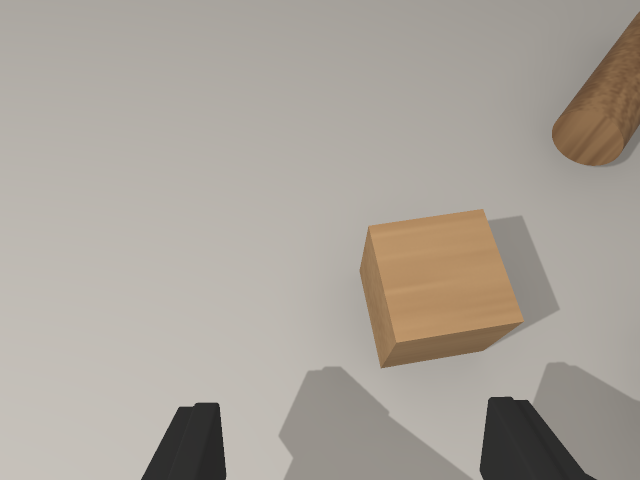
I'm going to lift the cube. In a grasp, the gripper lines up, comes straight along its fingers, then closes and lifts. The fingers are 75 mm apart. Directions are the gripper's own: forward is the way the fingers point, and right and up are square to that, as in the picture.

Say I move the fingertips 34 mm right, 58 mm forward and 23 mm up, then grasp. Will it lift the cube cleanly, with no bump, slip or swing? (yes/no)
yes
